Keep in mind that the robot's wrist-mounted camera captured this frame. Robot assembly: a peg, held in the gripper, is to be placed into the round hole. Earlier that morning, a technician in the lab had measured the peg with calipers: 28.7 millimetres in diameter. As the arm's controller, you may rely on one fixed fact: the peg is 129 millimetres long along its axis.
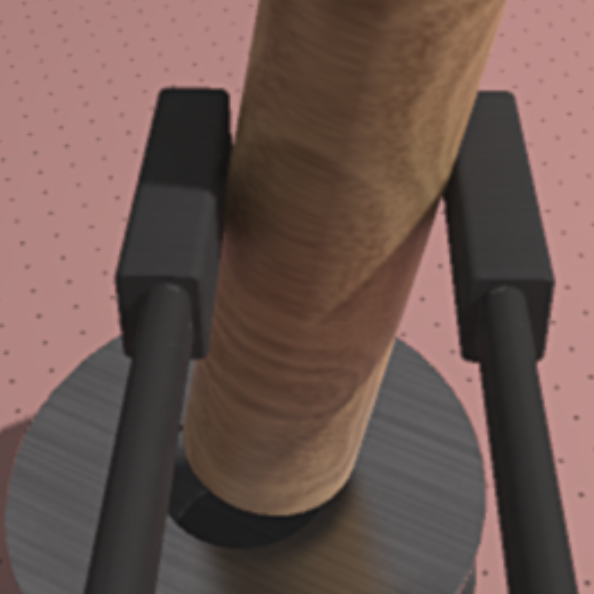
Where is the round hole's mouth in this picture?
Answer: (245, 469)
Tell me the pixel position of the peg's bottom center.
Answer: (269, 441)
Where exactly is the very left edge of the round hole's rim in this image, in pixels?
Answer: (156, 476)
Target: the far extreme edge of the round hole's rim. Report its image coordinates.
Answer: (242, 398)
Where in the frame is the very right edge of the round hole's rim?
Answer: (332, 462)
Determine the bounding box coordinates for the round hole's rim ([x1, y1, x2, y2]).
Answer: [156, 398, 333, 548]
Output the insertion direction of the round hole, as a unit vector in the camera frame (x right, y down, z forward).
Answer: [-0.01, 0.81, 0.59]
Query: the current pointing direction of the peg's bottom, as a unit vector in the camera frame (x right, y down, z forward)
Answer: [-0.19, 0.78, 0.60]
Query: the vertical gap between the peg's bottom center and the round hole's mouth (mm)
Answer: 5.4
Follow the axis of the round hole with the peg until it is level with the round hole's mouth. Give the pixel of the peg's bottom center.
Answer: (269, 462)
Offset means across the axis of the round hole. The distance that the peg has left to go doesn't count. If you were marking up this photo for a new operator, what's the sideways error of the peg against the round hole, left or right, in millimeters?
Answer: Right, 4.1 mm
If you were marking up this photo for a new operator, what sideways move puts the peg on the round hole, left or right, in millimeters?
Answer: Left, 4.1 mm
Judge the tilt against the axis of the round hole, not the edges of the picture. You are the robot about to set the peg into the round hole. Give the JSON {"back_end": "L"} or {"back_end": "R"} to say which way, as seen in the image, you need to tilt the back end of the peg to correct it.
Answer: {"back_end": "L"}
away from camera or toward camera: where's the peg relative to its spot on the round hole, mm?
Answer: away from camera, 1.0 mm
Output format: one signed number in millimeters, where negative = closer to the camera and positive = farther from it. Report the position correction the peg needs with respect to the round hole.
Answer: -1.0
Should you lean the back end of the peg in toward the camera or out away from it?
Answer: away
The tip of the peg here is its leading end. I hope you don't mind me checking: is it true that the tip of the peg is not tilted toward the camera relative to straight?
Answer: Yes
